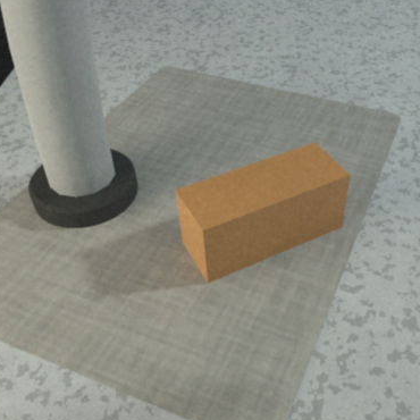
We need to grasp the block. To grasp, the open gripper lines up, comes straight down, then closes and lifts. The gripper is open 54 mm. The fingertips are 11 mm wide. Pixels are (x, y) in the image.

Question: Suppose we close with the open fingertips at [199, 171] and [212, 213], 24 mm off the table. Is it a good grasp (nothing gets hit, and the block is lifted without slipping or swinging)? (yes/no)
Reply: no
